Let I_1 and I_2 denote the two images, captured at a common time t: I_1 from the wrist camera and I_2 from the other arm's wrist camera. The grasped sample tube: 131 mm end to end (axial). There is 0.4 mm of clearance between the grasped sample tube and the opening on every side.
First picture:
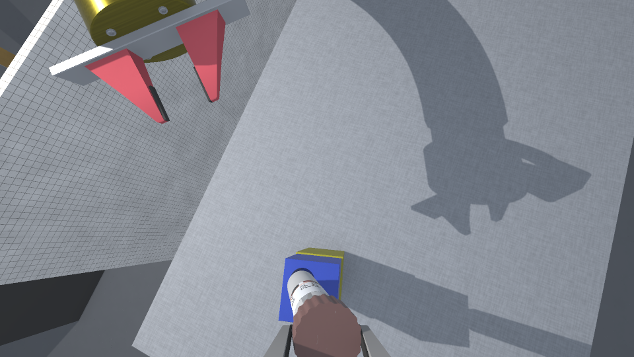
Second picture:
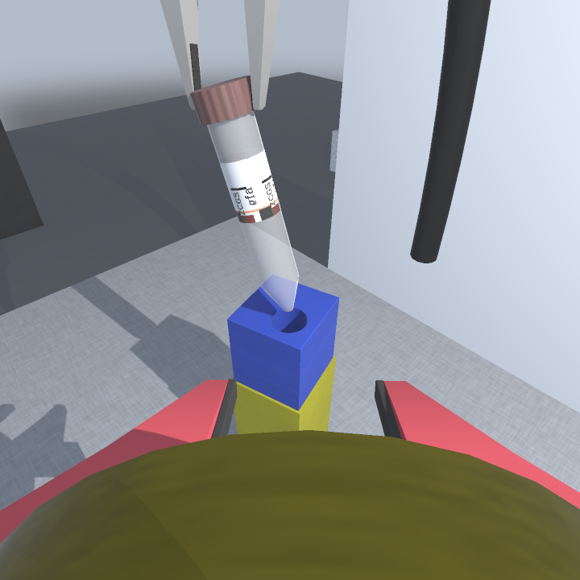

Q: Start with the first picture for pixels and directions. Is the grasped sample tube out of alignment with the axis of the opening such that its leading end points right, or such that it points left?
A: left

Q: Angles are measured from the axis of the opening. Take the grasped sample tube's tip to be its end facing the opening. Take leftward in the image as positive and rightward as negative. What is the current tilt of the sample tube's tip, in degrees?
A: 16°

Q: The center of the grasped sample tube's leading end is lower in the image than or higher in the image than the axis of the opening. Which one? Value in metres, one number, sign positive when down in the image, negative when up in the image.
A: -0.0024

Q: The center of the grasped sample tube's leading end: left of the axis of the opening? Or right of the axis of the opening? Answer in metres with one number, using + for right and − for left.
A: -0.0010
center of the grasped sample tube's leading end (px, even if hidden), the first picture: (299, 280)
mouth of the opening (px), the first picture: (302, 281)
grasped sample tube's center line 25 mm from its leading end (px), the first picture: (301, 286)
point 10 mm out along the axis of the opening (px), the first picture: (300, 283)
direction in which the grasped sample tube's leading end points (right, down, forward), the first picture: [-0.17, 0.20, 0.97]
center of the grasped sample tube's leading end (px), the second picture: (288, 309)
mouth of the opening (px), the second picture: (288, 319)
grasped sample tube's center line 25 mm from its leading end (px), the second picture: (278, 275)
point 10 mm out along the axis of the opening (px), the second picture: (288, 308)
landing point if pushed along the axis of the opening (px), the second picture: (288, 322)
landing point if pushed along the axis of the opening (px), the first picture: (301, 278)
